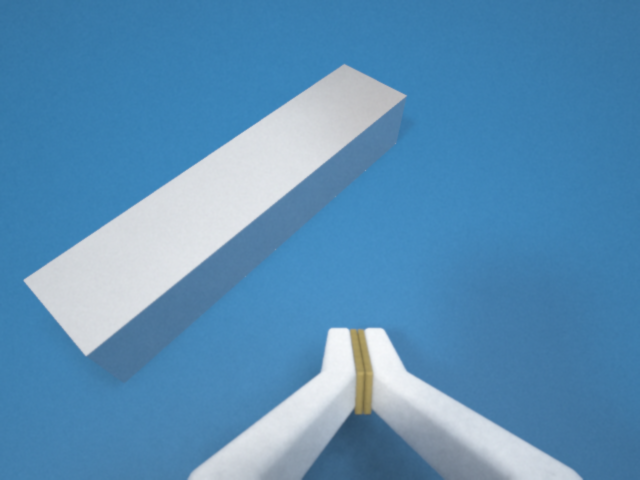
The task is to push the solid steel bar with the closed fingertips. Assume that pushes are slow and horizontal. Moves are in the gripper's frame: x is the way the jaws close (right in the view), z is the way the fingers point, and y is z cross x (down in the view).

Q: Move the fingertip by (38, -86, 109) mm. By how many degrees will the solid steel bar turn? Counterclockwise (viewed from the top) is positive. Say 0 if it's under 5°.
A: 0

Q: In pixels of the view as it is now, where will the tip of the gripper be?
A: (427, 36)
